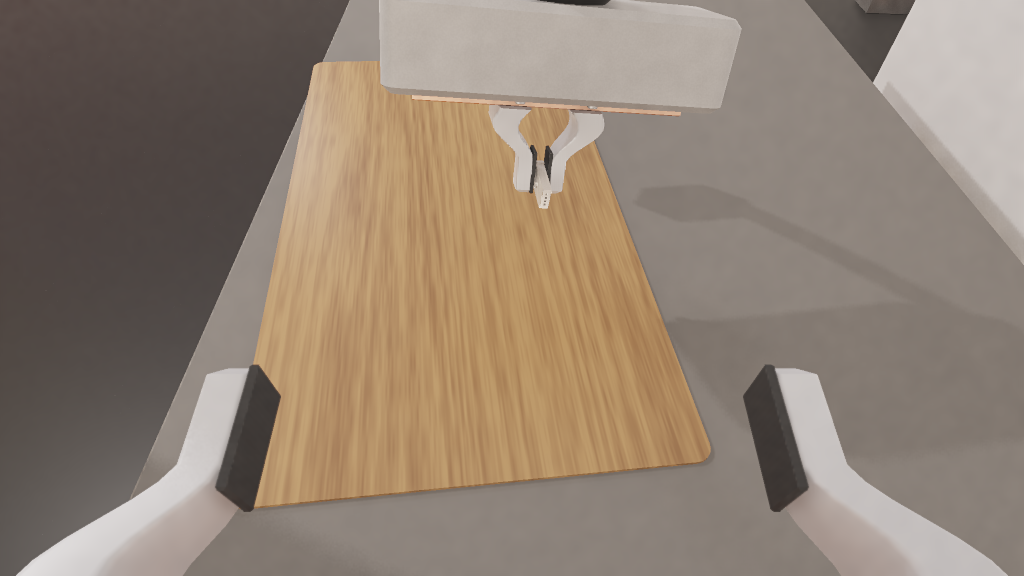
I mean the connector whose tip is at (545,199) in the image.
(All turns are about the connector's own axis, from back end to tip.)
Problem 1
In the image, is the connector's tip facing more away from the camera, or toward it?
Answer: toward
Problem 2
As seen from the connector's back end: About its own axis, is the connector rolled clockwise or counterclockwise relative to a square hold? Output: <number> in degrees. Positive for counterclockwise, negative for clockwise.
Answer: 3
